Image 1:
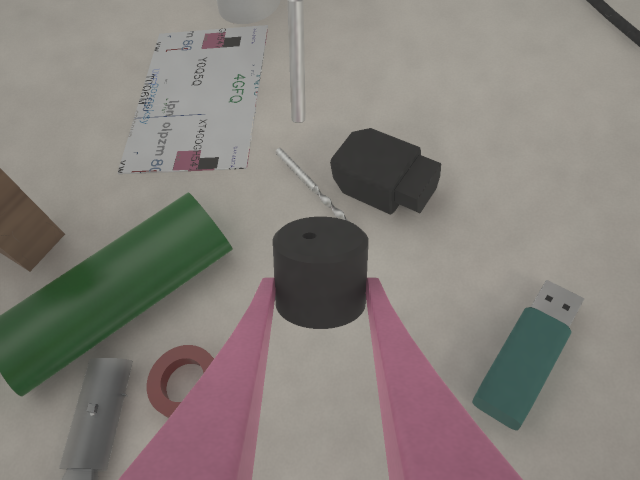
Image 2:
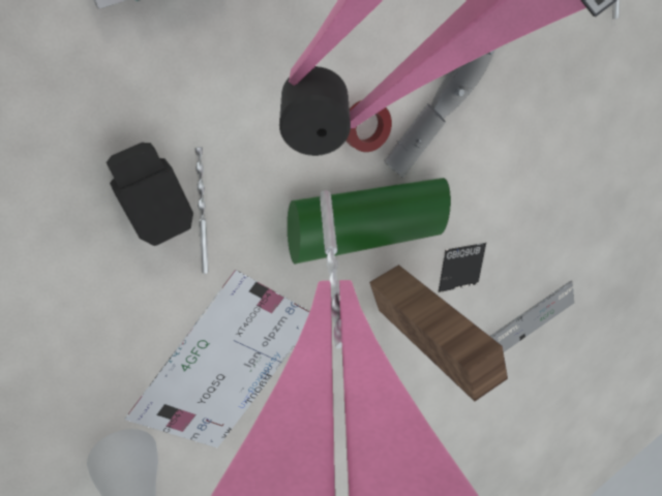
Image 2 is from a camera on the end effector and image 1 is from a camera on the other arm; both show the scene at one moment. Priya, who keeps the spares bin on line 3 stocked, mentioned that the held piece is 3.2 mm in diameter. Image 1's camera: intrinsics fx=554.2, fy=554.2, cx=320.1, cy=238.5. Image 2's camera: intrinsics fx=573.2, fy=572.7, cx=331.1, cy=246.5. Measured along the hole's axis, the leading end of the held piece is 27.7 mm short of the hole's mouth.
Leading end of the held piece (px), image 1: (298, 121)
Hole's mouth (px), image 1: (309, 235)
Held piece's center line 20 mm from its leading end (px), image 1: (296, 25)
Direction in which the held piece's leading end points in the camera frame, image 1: [0.00, 0.85, 0.53]
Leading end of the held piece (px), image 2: (325, 194)
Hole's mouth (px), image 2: (321, 132)
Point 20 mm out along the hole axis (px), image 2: (322, 171)
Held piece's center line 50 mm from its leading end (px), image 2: (339, 326)
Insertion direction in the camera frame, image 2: [-0.02, -0.72, 0.70]
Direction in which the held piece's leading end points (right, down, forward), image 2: [-0.07, -0.68, 0.73]
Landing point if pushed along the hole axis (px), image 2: (324, 139)
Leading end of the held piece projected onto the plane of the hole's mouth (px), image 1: (300, 233)

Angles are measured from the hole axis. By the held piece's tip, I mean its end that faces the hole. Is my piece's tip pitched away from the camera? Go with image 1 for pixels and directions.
Yes.

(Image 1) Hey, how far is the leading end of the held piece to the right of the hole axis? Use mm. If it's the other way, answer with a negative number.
-2.1

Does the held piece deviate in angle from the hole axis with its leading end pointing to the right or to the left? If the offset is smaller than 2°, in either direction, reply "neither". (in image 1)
neither

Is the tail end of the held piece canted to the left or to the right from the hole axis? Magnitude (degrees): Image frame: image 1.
0°

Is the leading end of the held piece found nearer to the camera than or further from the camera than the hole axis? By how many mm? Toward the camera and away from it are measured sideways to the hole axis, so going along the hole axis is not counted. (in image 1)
Further, 1.4 mm
